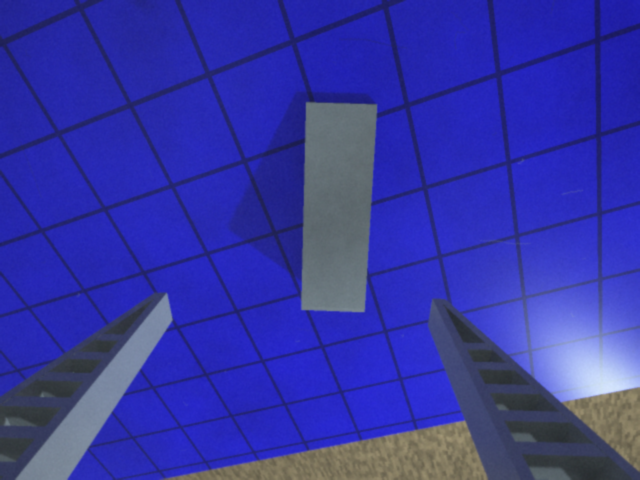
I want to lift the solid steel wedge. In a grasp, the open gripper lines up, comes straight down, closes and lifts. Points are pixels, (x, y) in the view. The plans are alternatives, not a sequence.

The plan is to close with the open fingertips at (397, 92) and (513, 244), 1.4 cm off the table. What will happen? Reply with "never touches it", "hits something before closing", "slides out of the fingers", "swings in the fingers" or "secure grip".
never touches it

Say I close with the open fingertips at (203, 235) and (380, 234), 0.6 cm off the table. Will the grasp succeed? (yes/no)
yes

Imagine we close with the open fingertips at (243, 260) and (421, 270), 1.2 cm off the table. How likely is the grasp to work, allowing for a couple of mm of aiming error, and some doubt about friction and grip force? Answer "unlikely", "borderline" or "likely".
likely
